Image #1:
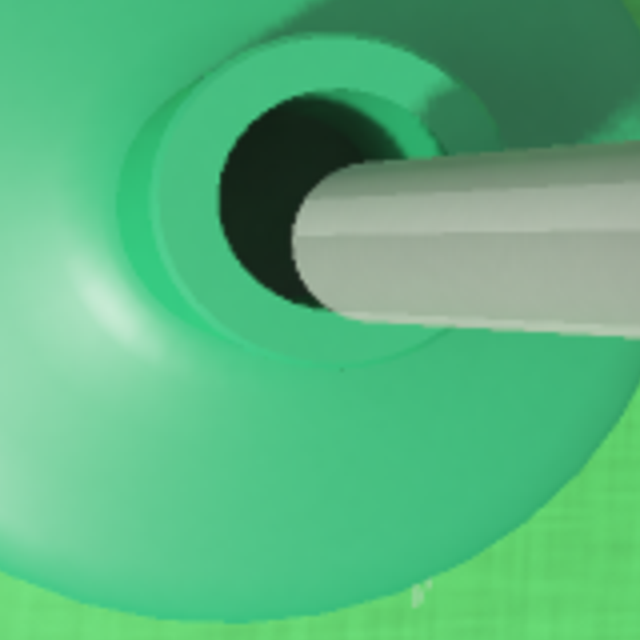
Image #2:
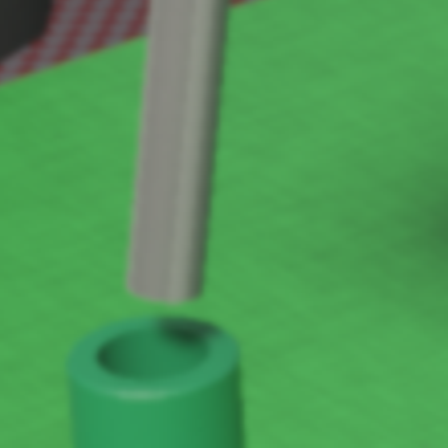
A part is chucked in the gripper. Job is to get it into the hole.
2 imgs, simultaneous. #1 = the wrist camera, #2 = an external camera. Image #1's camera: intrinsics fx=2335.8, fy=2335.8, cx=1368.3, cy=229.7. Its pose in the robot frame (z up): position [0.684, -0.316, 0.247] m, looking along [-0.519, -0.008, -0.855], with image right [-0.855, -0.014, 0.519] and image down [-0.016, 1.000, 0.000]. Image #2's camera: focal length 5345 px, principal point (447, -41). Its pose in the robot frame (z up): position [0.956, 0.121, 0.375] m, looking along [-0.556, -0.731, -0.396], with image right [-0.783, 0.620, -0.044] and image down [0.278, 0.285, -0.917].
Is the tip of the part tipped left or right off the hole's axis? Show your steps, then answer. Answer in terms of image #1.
Tip at (376, 242)
30 mm back along its center line: (619, 239)
If it were straight, that would be at (485, 245)
The difference has a component of 136.4 px right
At about 23.82 px/mm, that's 136.4 / 23.82 = 5.7 mm
Its tail end leans asin(5.7 / 30) = 11° that way, so its tip points left
Final answer: Left

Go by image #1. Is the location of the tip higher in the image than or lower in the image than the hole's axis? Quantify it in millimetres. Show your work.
Tip at (376, 242), hole at (341, 200)
Gap along the axis ≈ 8.6 mm
Pushed straight in, it lands at (353, 241)
Its miss has a component of 41.2 px down in the image
Scale that way ≈ 17.6 px/mm
Offset = 41.2 / 17.6 = 2.3 mm
Final answer: Lower, 2.3 mm
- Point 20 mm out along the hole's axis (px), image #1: (398, 195)
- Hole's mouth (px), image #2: (152, 353)
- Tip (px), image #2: (164, 289)
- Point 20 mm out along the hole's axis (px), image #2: (140, 190)
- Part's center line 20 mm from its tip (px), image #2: (180, 115)
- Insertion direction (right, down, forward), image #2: [0.04, 0.92, 0.40]
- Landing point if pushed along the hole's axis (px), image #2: (170, 358)
